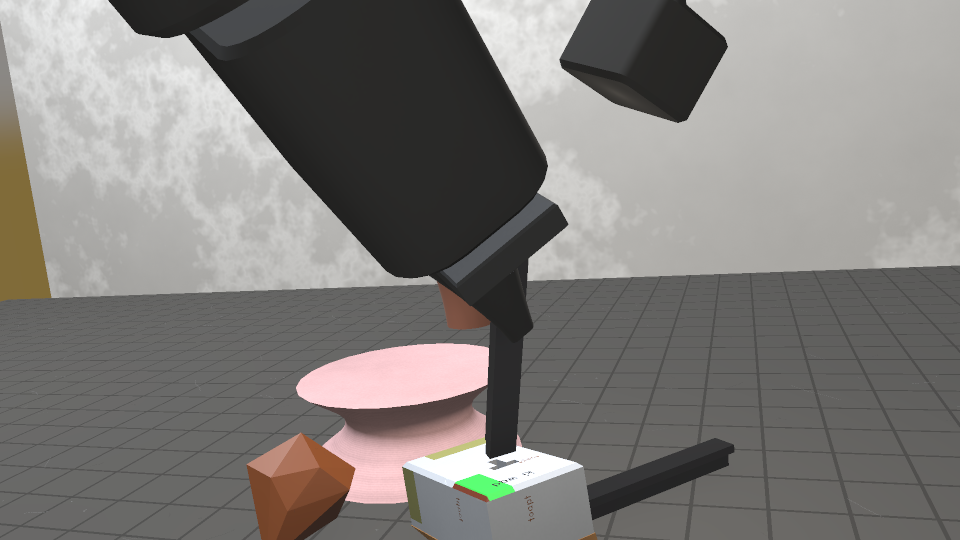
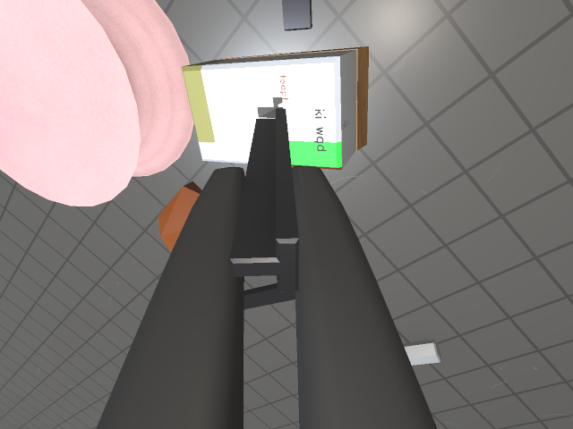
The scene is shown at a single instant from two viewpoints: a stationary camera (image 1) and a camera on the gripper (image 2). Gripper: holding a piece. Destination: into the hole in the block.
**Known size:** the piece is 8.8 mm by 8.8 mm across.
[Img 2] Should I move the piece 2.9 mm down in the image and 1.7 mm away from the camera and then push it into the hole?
No. That move goes the wrong way. Tilt the piece's back end 12° up in the image and 22° away from the camera, pivoting on its tip. Twist it 5° counterclockwise, as seen from its back end. Move the piece 2.9 mm up in the image and 1.7 mm away from the camera. Then guide it straight in.
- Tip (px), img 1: (496, 447)
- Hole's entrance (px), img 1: (499, 463)
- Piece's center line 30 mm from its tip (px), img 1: (500, 362)
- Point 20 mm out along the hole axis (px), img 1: (488, 399)
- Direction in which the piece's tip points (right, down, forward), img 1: [-0.03, 0.91, 0.42]
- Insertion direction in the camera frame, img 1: [0.16, 0.99, 0.04]
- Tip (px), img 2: (271, 123)
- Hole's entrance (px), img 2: (270, 112)
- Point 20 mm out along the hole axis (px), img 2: (238, 129)
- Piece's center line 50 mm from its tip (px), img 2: (267, 201)
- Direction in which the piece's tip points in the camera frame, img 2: [-0.03, -0.51, 0.86]
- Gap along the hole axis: 5.8 mm
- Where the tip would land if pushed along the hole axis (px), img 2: (279, 118)
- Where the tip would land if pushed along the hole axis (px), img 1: (499, 466)
